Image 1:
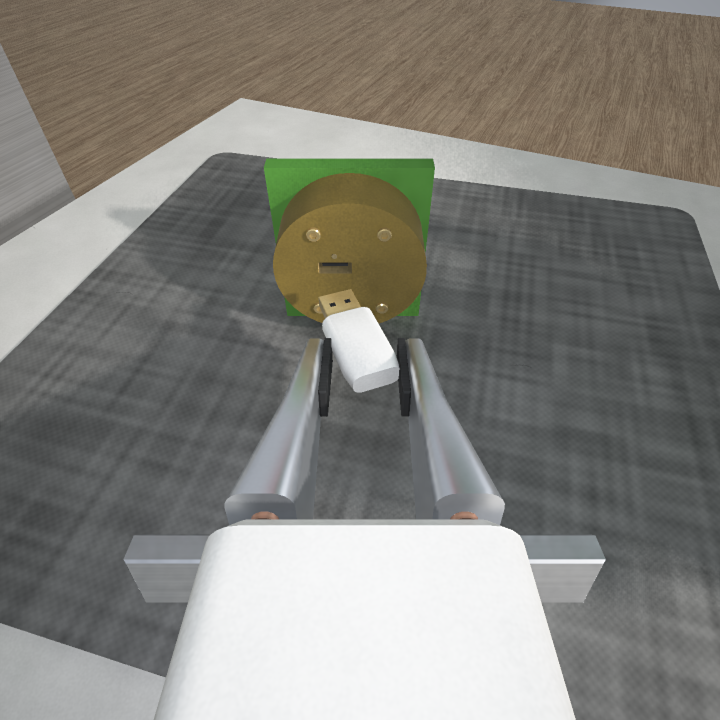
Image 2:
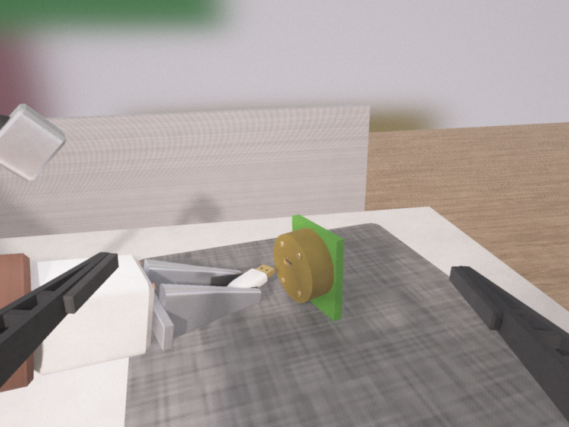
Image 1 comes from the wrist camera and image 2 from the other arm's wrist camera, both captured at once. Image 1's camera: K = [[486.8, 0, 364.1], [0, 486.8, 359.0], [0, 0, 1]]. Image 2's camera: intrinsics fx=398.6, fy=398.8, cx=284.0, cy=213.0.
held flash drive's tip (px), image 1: [335, 297]
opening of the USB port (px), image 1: [335, 268]
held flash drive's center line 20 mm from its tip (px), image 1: [354, 335]
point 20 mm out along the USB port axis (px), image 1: [332, 303]
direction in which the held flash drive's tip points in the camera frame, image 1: [-0.35, -0.70, 0.62]
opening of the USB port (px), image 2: [287, 263]
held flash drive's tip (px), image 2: [269, 268]
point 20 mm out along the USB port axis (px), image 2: [266, 270]
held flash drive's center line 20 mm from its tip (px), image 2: [252, 279]
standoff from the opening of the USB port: 18 mm
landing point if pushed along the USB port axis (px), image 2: [288, 262]
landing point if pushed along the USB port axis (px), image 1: [337, 265]

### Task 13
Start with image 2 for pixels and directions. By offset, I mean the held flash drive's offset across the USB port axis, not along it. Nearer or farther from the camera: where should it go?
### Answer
farther

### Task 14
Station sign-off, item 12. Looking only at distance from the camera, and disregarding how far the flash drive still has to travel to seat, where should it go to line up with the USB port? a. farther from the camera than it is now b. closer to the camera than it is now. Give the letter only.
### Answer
a

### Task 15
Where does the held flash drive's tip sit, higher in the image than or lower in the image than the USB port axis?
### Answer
higher

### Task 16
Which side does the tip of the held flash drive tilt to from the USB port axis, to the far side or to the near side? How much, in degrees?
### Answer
17.2° to the far side

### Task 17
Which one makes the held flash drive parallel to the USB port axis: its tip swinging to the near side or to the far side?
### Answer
near side
